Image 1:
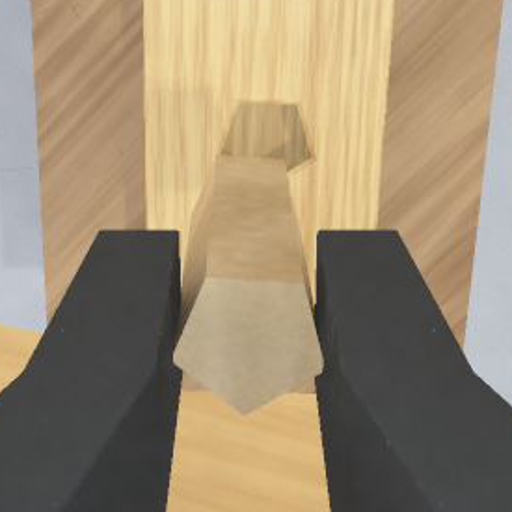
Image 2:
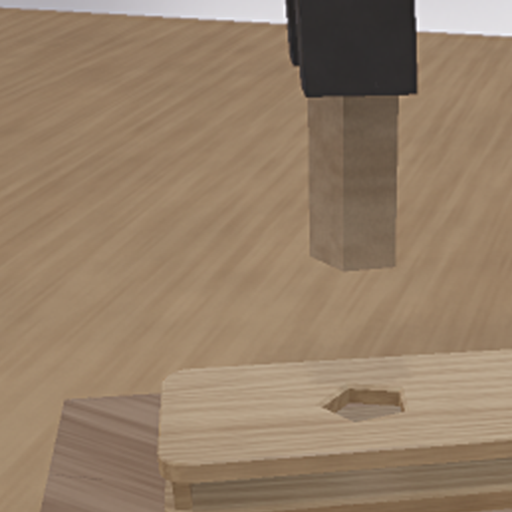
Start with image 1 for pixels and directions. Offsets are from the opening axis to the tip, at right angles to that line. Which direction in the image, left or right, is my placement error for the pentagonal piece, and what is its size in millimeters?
Left, 4 mm
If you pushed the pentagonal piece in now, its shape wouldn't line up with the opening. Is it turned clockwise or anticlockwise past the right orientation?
It's turned clockwise past it.
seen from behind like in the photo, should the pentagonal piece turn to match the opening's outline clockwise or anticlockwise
anticlockwise
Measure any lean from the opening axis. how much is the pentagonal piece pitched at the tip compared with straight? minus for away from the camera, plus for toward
-3°
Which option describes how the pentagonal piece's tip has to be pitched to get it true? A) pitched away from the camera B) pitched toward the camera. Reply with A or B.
B
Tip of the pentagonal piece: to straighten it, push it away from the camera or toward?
Toward
